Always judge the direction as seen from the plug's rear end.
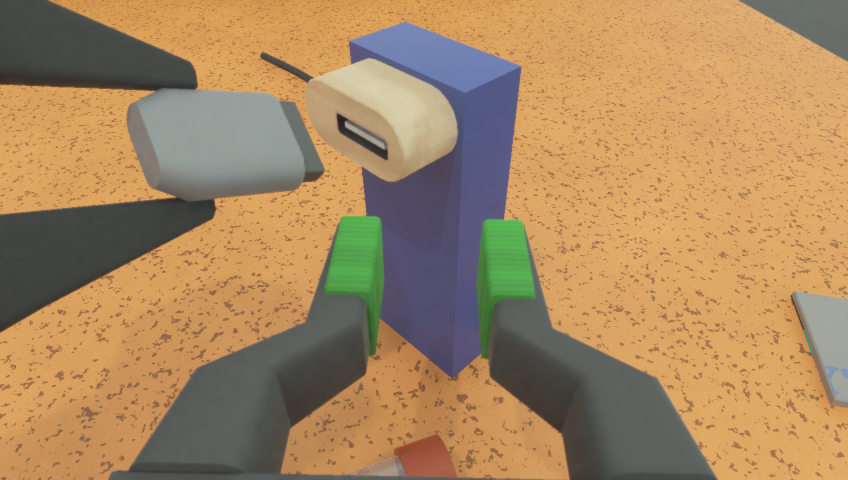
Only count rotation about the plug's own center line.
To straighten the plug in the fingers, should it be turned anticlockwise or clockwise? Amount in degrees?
clockwise, 28°

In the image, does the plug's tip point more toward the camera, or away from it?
away
